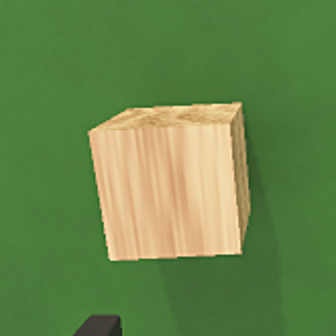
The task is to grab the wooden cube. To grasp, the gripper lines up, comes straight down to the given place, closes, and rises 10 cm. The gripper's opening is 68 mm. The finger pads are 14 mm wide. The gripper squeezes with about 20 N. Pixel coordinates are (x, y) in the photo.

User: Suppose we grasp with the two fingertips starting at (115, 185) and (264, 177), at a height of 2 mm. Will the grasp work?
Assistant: Yes.
